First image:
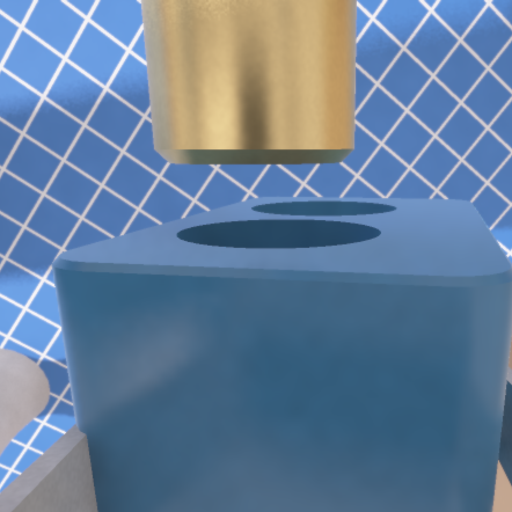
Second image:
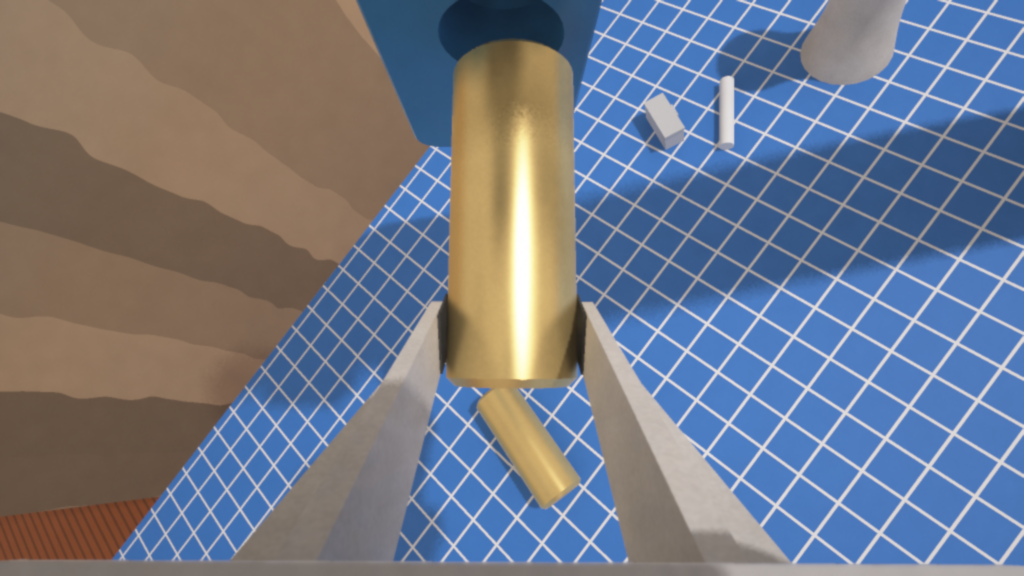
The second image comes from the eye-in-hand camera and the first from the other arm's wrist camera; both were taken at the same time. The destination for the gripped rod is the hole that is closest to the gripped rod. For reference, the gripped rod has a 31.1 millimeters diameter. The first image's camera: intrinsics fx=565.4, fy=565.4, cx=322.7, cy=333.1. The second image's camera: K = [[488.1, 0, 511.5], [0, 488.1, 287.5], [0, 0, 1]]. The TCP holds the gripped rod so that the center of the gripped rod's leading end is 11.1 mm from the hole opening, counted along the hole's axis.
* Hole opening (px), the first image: (279, 231)
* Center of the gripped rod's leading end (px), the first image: (256, 162)
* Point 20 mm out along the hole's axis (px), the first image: (276, 102)
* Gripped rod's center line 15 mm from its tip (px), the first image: (252, 58)
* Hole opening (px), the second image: (501, 37)
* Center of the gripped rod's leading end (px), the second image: (513, 72)
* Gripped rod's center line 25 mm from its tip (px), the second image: (512, 163)
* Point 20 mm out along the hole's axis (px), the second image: (500, 106)
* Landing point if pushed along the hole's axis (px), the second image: (513, 33)
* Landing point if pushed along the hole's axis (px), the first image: (259, 232)

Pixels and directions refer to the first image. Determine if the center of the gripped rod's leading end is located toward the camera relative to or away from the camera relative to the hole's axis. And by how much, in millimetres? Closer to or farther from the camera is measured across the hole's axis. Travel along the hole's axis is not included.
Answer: 0.4 mm toward
